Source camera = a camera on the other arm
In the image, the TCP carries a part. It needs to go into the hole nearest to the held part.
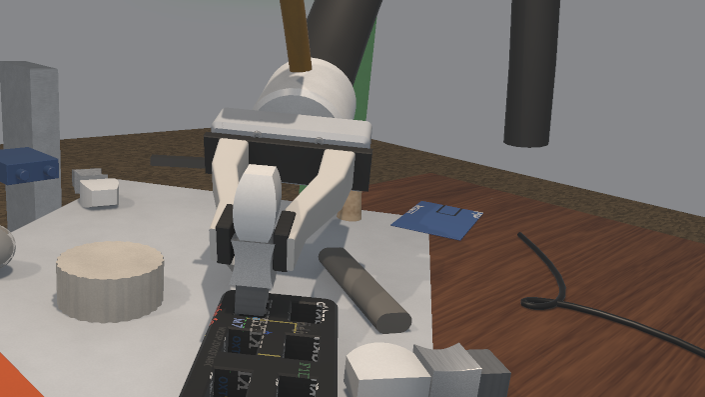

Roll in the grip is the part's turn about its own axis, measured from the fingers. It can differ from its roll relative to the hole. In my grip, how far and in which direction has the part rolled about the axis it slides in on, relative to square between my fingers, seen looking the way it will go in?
5.2° counterclockwise
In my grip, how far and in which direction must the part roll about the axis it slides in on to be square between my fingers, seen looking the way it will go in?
5.2° clockwise
